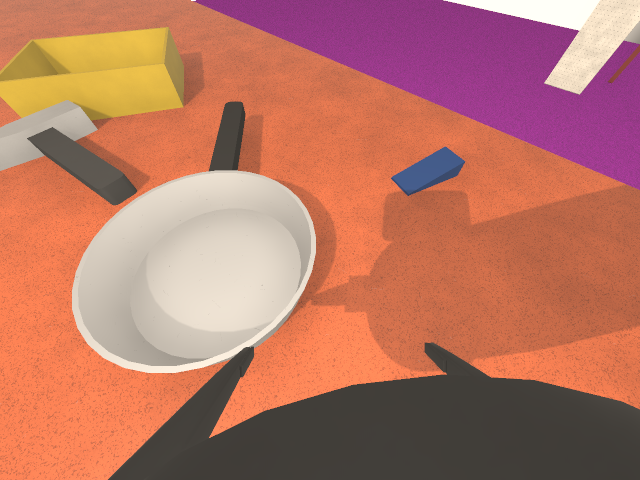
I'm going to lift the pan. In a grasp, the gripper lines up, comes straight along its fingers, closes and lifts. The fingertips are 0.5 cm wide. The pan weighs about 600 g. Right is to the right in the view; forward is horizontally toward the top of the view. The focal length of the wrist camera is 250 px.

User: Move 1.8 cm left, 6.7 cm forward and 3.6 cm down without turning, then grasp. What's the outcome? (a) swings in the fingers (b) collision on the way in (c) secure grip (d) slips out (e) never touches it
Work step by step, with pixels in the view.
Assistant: Open fingertips: (254, 264) and (363, 262)
Their height above the table: 3.1 cm
Way in: clear.
The fingers overlap it by 1.4 cm from their tips.
Width at the pads: 0.5 cm
Once gripped, the pads press on it about 20° from head-on.
Weight: about 600 g
Center of mass: (217, 254)
That's more twist than the pads can resist.
Answer: a
